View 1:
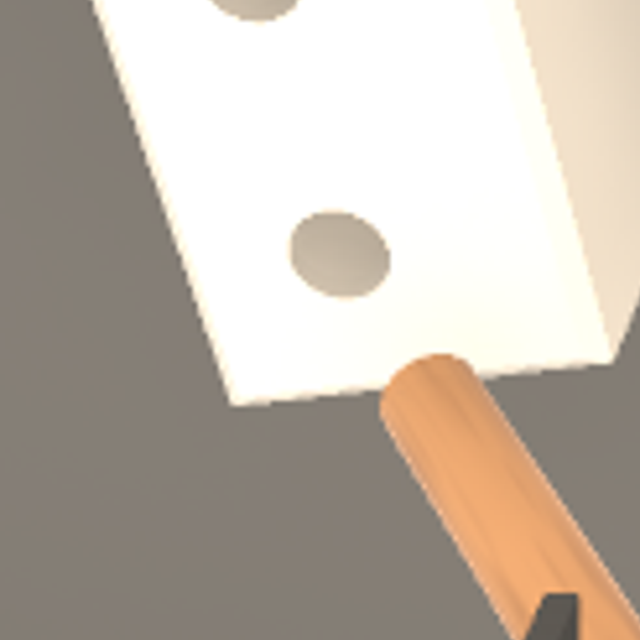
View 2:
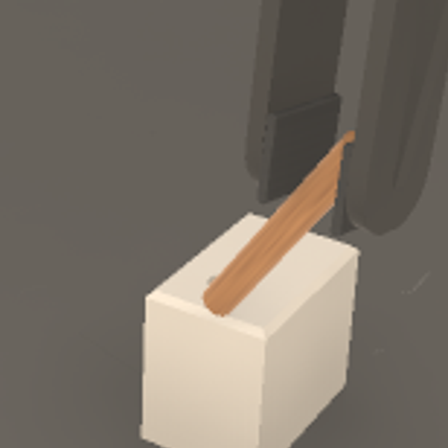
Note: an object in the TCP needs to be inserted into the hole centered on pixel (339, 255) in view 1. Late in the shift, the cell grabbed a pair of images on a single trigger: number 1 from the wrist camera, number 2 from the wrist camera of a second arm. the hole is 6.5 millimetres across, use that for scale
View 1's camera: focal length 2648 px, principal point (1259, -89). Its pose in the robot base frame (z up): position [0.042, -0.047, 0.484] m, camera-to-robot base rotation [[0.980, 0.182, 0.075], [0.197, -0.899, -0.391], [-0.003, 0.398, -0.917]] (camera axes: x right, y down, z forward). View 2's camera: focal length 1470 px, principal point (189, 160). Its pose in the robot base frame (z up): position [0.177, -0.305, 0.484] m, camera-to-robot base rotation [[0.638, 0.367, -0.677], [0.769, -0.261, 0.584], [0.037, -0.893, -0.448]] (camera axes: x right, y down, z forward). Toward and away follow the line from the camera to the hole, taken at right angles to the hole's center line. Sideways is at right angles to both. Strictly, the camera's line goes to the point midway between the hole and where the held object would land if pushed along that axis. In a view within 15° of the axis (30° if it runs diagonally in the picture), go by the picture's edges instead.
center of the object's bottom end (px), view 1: (429, 396)
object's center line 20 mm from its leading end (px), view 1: (540, 571)
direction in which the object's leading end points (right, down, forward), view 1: [-0.55, -0.37, 0.74]
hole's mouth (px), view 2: (224, 283)
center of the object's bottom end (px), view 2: (218, 301)
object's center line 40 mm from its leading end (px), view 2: (328, 181)
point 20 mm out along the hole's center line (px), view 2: (230, 189)
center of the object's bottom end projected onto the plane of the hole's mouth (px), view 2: (217, 312)
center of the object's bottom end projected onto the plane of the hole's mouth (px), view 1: (440, 375)

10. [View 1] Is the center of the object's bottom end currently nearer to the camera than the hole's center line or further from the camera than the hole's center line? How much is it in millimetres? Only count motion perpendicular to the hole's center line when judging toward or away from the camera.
further, 4.9 mm

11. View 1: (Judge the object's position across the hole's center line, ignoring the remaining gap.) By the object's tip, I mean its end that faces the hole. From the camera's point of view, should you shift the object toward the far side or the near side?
The near side

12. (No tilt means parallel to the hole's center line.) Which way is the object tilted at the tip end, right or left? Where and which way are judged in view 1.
Left

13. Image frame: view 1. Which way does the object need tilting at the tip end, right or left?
Right

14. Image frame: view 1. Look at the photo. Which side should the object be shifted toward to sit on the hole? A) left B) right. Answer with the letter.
A

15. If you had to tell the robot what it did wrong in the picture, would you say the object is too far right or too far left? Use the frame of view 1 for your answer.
I'd say it's too far right.
